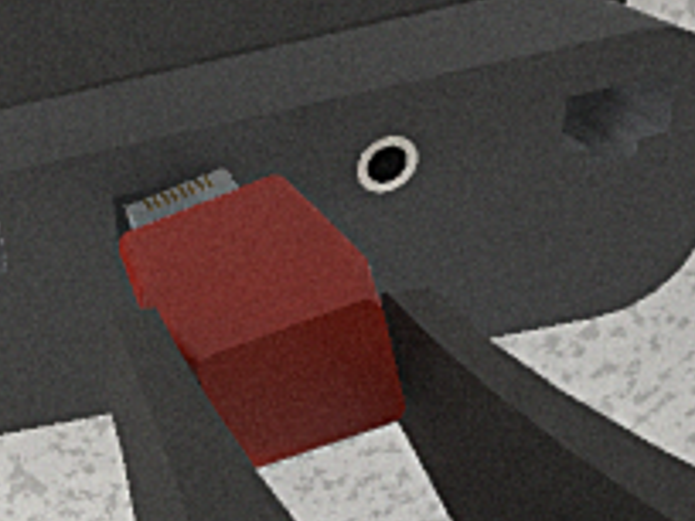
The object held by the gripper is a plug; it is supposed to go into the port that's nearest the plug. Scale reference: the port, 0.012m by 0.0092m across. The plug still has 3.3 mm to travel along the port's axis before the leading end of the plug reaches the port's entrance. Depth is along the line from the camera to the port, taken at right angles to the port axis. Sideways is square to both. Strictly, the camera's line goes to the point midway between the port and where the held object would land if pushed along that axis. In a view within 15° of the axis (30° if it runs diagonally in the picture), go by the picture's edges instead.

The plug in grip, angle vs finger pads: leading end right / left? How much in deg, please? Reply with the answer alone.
2 degrees right
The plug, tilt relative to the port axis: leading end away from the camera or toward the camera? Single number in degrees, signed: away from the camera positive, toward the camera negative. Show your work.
If it were straight, the plug would be seen about 29° from end-on
It's seen about 25° from end-on
Its rear end leans 29 - 25 = 4° toward the camera, so its leading end points away from the camera
Answer: 4
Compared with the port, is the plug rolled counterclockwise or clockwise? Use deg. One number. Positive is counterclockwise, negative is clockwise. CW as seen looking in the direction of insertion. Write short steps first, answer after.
Across its leading end, its midline runs from (133, 230) to (230, 192)
Matched to the port, that would run from (131, 222) to (232, 201)
So it's rolled about 11° counterclockwise
Answer: 11
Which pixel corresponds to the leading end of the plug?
(181, 211)
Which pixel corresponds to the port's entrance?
(166, 212)
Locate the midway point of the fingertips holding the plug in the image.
(260, 334)
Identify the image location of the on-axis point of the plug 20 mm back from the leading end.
(230, 283)
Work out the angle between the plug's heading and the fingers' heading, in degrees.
7
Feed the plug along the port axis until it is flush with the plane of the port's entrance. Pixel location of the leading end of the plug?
(174, 200)
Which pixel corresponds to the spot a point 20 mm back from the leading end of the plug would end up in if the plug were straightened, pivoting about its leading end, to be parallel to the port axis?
(232, 295)
